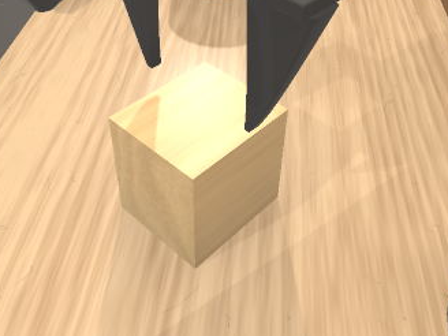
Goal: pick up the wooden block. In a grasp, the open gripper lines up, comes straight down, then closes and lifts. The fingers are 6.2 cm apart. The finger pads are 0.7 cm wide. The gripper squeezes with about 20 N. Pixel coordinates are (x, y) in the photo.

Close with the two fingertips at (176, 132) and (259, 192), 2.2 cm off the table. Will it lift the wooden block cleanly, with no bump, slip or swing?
Yes.
